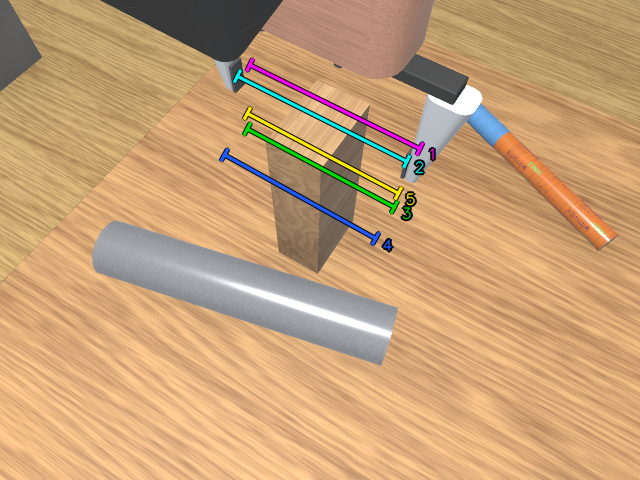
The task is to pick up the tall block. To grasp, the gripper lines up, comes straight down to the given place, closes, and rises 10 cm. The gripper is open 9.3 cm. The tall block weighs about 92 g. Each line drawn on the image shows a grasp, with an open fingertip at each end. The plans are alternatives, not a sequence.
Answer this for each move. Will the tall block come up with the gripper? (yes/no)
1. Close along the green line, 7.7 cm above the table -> yes
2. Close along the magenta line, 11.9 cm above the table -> no
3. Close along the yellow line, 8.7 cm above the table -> yes
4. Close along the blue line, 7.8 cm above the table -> yes
